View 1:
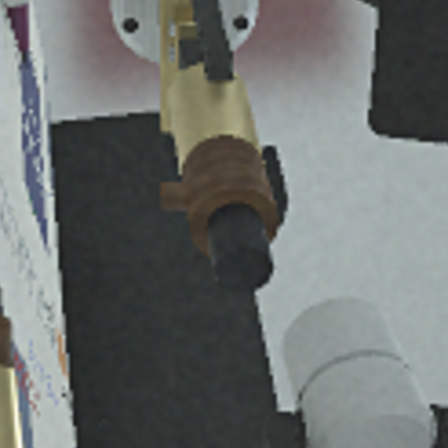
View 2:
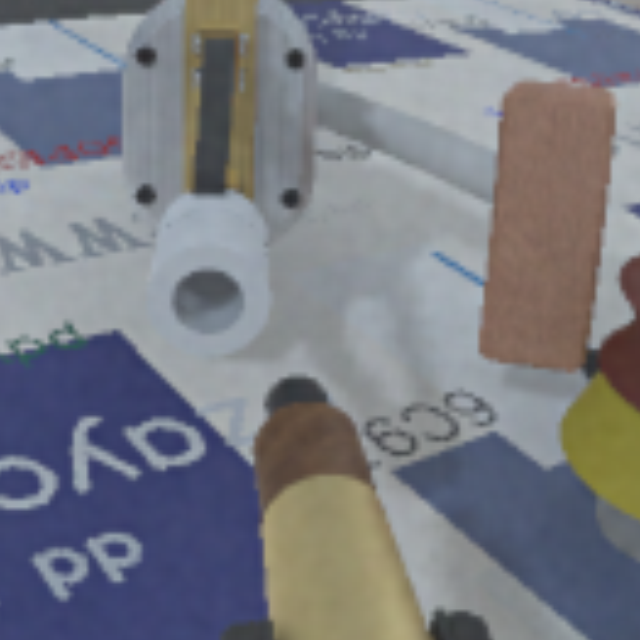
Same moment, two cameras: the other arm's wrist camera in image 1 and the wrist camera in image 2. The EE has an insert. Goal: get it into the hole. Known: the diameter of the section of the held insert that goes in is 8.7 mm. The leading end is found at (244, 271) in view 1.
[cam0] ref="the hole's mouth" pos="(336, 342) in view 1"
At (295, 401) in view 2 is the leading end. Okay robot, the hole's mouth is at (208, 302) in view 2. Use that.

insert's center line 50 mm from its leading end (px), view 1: (211, 115)
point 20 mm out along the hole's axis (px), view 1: (309, 271)
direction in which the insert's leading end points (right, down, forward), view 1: [0.11, 0.42, -0.90]
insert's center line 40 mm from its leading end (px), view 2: (338, 591)
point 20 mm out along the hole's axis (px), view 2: (203, 375)
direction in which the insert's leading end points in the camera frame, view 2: [0.00, -0.35, 0.94]
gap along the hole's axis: 2.4 mm
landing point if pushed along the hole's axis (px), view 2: (295, 392)
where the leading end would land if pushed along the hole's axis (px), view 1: (246, 280)

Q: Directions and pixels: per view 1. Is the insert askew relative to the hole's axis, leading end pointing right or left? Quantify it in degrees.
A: left, 1 deg

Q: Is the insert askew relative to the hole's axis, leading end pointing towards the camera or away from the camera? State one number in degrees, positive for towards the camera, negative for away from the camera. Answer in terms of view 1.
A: -4

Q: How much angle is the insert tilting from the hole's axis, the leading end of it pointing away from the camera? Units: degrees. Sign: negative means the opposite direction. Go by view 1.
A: 4

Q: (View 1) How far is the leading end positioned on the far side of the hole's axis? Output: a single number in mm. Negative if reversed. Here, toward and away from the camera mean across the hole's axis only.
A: -15.8

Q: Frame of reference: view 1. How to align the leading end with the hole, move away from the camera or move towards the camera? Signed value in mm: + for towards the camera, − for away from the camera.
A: -15.8

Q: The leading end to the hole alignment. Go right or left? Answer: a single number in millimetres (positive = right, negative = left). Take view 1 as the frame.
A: 9.5

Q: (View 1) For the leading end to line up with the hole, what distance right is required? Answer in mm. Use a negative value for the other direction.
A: 9.5

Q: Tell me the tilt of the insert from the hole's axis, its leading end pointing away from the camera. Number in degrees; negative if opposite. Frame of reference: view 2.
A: 0

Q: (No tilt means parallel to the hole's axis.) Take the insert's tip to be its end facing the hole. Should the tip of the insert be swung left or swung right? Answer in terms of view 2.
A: It should be swung right.
